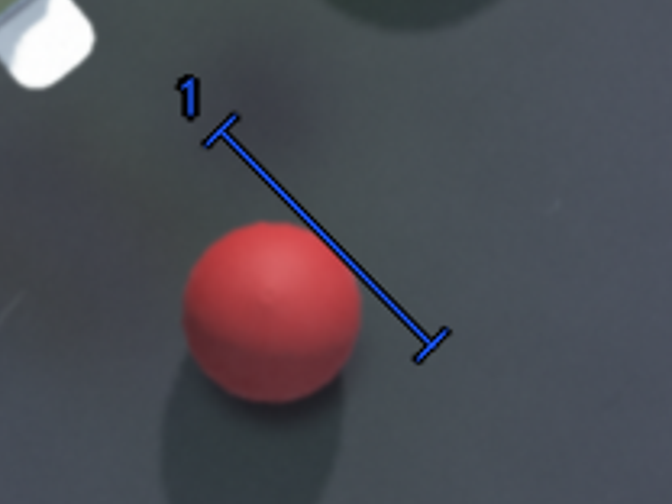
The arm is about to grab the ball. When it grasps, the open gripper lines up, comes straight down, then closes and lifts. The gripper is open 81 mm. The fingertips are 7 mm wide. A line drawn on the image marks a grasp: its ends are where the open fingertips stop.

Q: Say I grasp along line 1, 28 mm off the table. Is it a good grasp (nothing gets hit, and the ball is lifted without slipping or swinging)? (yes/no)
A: no
